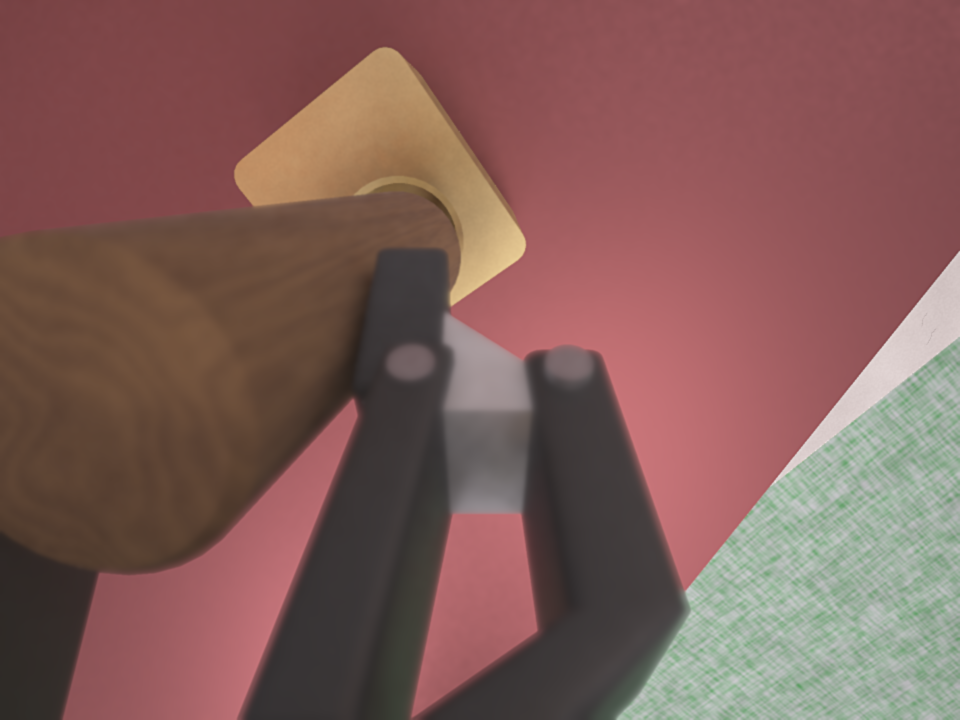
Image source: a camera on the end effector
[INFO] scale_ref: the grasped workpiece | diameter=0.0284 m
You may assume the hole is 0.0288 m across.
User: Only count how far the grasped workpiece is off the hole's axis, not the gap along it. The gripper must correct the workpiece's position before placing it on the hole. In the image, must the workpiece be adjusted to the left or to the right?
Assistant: To the left

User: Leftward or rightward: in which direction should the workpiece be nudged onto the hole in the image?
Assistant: Leftward

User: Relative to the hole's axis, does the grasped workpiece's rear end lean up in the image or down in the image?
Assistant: up

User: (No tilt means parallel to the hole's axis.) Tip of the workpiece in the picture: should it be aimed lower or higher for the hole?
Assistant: higher

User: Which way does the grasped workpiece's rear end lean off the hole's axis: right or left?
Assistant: left

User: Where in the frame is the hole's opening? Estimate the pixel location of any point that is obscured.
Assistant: (400, 241)

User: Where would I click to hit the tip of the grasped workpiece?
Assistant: (400, 255)

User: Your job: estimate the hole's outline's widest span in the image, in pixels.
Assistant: 114 px

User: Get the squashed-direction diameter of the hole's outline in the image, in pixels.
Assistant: 109 px

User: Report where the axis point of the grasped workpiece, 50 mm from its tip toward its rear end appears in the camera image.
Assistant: (320, 296)

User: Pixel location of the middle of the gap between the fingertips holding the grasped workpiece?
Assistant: (273, 314)

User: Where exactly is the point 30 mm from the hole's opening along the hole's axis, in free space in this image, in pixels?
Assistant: (383, 264)

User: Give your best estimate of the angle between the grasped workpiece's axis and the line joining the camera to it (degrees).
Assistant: 16 degrees

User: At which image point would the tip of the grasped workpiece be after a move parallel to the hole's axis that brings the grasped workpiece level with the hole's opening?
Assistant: (409, 241)

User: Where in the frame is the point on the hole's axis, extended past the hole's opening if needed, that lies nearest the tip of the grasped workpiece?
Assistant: (391, 254)

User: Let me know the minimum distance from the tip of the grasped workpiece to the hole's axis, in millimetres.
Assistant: 2 mm
